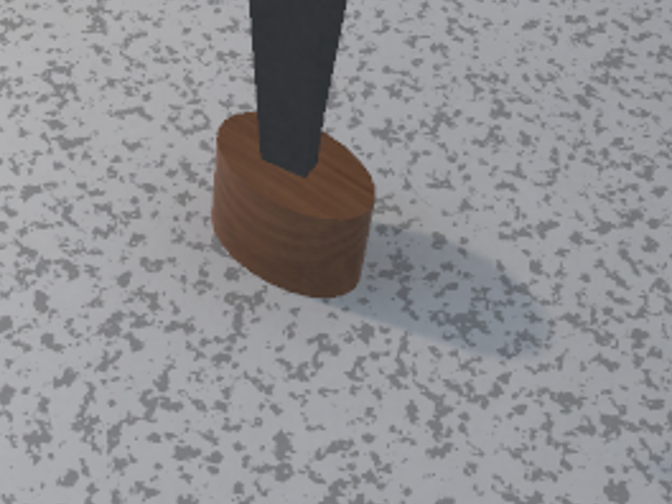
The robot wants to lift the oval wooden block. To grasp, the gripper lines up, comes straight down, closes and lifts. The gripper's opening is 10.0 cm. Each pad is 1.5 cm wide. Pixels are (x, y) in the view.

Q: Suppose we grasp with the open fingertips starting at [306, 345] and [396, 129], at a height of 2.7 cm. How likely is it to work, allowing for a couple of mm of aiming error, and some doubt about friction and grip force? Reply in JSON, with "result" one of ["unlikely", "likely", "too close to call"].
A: {"result": "too close to call"}
